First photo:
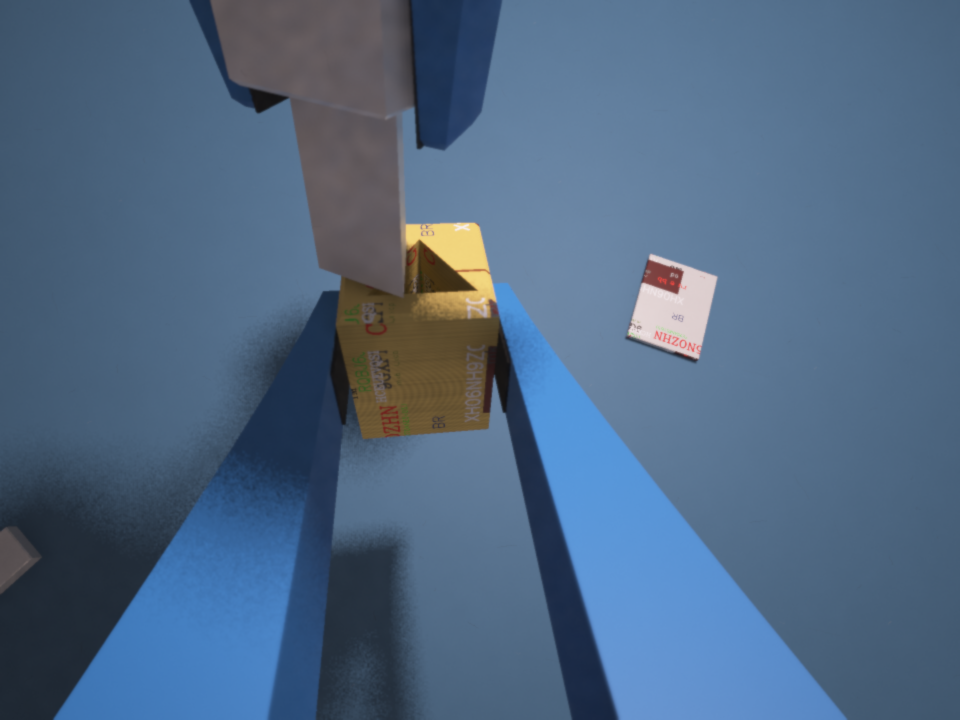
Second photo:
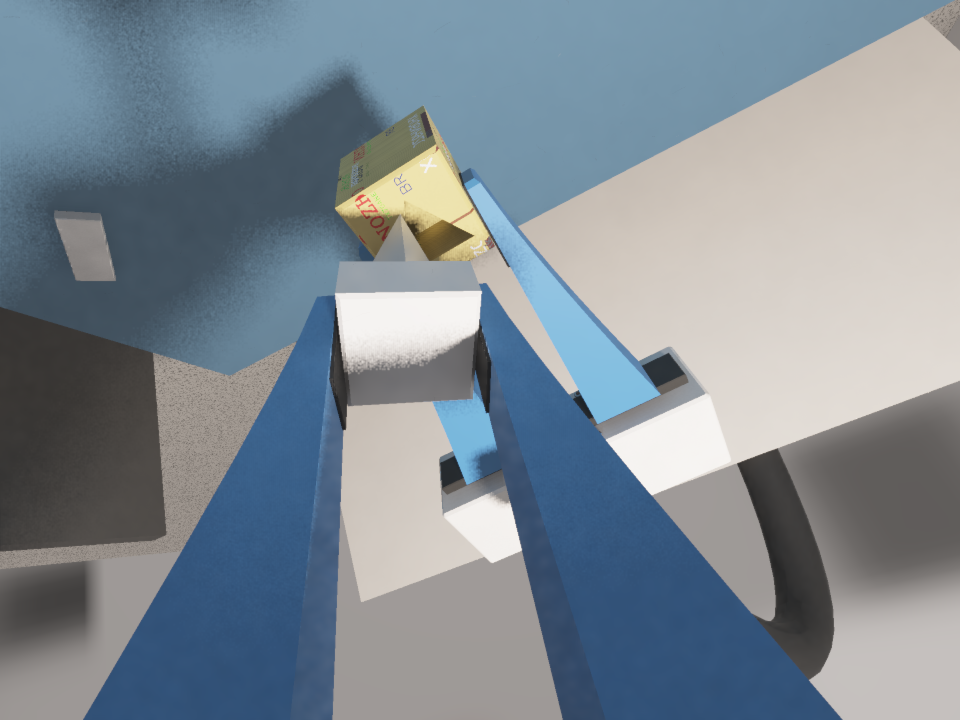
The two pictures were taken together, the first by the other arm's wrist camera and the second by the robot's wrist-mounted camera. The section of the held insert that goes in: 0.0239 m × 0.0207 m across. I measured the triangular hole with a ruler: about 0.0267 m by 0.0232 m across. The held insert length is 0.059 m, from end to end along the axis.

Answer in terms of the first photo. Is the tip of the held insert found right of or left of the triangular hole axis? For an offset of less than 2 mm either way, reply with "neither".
left

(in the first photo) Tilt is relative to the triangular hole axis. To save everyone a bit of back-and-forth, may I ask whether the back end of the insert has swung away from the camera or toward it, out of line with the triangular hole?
Away

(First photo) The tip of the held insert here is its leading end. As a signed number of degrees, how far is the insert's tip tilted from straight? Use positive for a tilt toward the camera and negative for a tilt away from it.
+4°

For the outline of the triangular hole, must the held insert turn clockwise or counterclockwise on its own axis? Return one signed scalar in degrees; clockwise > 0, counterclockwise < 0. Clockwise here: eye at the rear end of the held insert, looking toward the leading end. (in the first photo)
-33

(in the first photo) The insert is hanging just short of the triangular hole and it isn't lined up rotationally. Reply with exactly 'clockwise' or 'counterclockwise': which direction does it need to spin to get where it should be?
counterclockwise
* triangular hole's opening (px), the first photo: (421, 273)
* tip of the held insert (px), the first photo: (376, 269)
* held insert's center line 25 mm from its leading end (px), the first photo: (368, 167)
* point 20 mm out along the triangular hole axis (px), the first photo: (417, 200)
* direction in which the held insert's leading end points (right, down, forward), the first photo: [-0.07, 0.74, 0.67]
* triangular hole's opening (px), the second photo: (429, 237)
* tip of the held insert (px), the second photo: (401, 254)
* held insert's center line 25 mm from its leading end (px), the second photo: (404, 288)
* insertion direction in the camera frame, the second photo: [-0.17, -0.65, 0.74]
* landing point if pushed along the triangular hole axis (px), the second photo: (400, 252)
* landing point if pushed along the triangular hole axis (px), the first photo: (377, 273)

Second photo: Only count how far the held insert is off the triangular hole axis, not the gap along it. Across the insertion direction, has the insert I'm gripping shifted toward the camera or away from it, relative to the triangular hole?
It has shifted away from the camera.

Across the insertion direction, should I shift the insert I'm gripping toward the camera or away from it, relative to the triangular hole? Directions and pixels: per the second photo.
I should shift it toward the camera.
